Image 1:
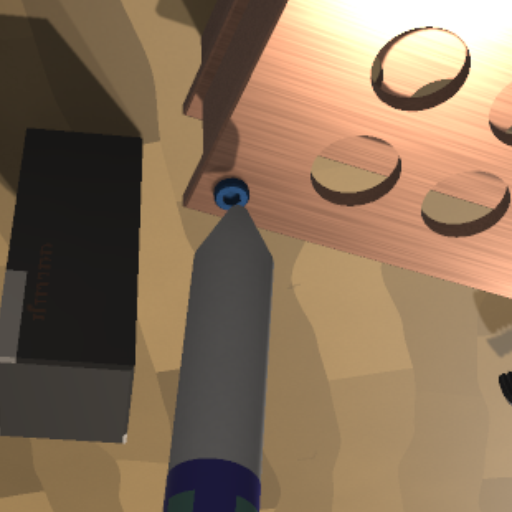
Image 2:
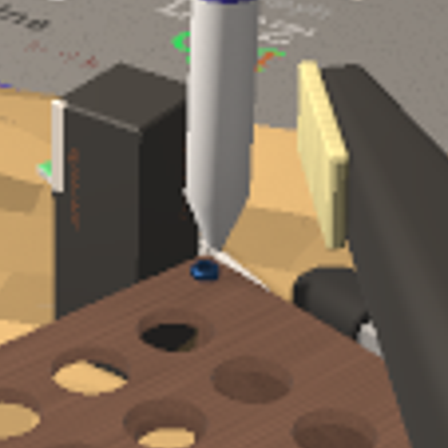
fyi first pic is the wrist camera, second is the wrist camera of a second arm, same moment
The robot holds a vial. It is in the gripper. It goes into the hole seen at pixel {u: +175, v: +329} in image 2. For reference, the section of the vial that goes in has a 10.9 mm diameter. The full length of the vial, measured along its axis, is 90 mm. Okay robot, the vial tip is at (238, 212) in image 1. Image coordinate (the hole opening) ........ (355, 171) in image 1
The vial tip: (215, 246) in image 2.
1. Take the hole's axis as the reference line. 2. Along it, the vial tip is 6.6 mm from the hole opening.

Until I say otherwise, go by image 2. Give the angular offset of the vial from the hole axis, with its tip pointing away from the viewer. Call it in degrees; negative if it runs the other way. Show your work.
If it were straight, the vial would be seen about 59° from end-on
It's seen about 65° from end-on
Its tail end leans 65 - 59 = 6° away from the viewer, so its tip points toward the viewer
Answer: -6
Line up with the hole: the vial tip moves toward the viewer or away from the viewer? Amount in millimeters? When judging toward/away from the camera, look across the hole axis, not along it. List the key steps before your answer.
Image 2: tip at (215, 246), hole at (175, 329)
Image 1: tip at (238, 212), hole at (355, 171)
Let g be the gap along the axis, d the offset away from image 2's camera, and s the offset to the right in image 2
s ≈ 6.1 mm
In image 2 it looks 14.3 mm out along the axis: 0.83 g + 0.55 d - 0.01 s = 14.3
In image 1 it looks -16.9 mm across the axis (right is positive): -0.98 d - 0.22 s = -16.9
Solving: g = 6.8 mm, d = 15.9 mm
Answer: 15.9 mm toward
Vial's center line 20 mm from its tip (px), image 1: (228, 321)
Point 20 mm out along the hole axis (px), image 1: (371, 271)
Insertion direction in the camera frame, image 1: [0.00, -0.78, 0.63]
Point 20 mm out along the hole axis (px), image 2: (179, 224)
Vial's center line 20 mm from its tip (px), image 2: (220, 136)
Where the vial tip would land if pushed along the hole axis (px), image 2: (213, 279)
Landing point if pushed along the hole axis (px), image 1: (236, 181)
